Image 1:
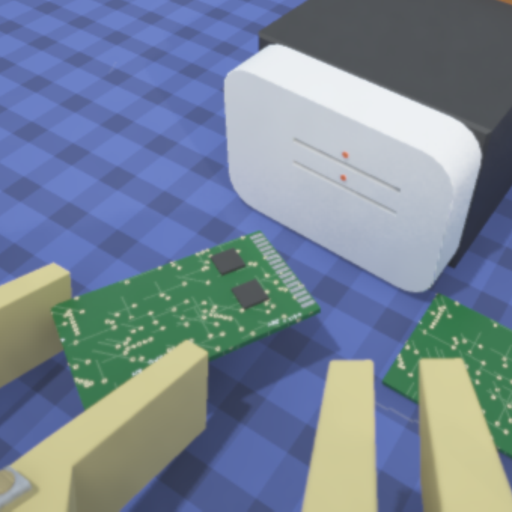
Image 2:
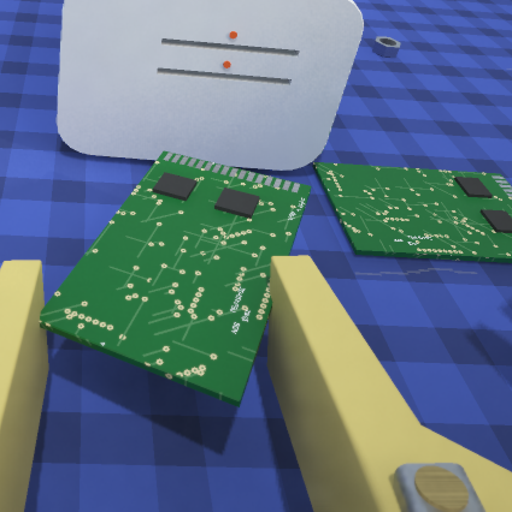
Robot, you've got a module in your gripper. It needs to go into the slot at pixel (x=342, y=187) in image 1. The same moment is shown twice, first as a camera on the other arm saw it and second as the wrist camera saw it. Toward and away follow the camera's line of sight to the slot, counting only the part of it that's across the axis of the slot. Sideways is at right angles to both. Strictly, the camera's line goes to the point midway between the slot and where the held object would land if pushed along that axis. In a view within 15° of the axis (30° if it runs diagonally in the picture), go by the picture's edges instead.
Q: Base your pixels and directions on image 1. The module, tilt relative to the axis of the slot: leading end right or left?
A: Right

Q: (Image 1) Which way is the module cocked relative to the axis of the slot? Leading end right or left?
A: Right

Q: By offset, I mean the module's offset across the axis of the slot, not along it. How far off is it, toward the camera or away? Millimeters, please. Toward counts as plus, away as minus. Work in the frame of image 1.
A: -9.1 mm

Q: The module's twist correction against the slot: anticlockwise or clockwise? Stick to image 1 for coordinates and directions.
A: The twist correction is clockwise.

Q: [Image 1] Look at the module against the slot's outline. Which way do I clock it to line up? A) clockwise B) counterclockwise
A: A
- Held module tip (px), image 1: (289, 268)
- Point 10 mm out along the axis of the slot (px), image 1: (322, 207)
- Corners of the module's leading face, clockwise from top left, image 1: (260, 229), (321, 307), (321, 312), (260, 233)
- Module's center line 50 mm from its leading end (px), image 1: (101, 343)
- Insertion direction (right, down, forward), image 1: [0.54, -0.53, 0.65]
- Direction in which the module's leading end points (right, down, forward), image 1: [0.85, -0.28, 0.44]
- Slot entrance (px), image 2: (224, 76)
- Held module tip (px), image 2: (233, 169)
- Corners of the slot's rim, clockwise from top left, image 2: (157, 67), (291, 79), (289, 85), (156, 74)
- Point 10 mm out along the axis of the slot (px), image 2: (230, 96)
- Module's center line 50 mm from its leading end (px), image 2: (149, 324)
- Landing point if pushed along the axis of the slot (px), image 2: (218, 109)
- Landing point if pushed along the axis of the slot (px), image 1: (341, 212)

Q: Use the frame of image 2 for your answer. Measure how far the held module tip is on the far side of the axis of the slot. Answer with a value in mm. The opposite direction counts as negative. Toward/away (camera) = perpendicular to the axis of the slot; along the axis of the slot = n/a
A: +9.7
